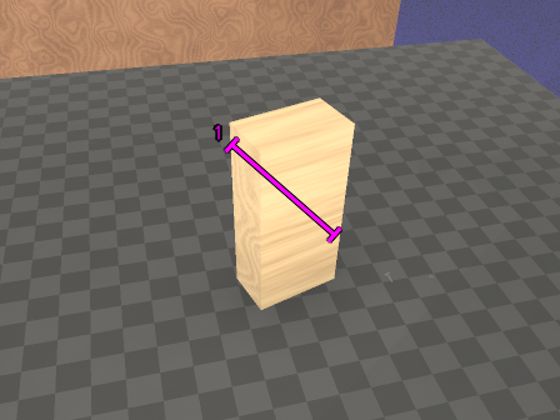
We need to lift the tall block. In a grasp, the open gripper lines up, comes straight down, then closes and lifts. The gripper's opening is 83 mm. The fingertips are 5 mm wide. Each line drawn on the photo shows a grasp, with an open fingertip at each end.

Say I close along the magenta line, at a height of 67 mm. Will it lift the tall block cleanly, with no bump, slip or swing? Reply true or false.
true
